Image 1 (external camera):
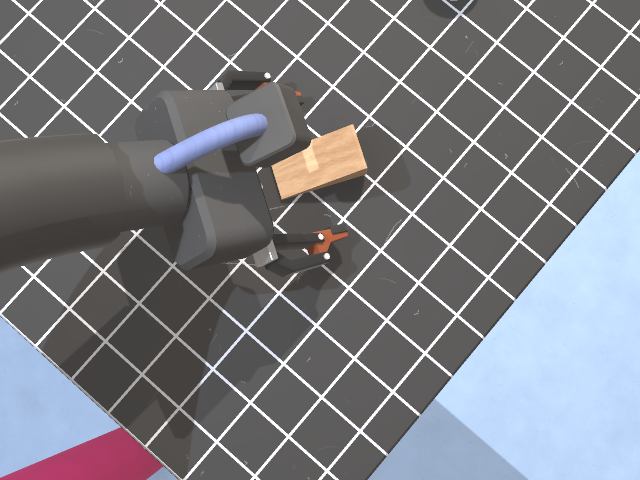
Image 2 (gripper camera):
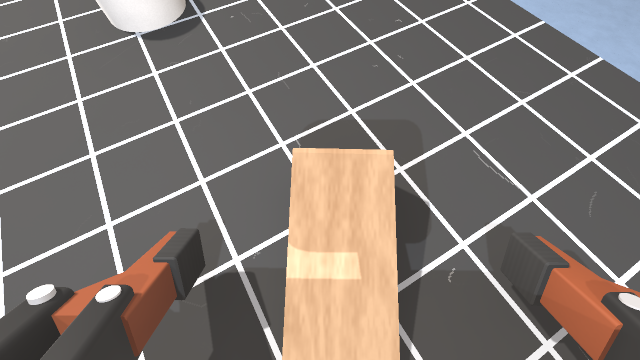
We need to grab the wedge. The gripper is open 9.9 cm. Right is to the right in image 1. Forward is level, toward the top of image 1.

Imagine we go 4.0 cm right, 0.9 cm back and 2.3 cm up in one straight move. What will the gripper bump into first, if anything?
Nothing
